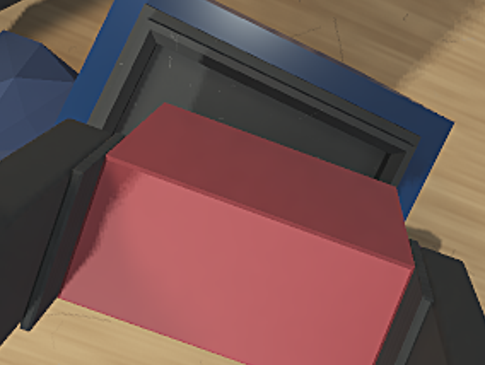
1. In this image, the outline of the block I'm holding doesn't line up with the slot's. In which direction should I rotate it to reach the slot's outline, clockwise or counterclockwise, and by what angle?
Clockwise, 6.1°.
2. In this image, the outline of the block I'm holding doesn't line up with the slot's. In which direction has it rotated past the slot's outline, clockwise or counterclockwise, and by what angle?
Counterclockwise, 6.1°.
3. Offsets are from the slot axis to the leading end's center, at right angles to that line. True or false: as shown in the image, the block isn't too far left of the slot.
True
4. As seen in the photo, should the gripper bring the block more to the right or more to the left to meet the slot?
It should bring it more to the left.
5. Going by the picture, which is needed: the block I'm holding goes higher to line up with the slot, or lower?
higher
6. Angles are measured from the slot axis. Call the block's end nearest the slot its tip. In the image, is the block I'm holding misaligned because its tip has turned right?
Yes
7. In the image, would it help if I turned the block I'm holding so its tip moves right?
No
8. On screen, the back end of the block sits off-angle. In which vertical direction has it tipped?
Down
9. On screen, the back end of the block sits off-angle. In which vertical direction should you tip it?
Up
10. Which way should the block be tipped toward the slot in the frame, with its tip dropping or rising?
dropping
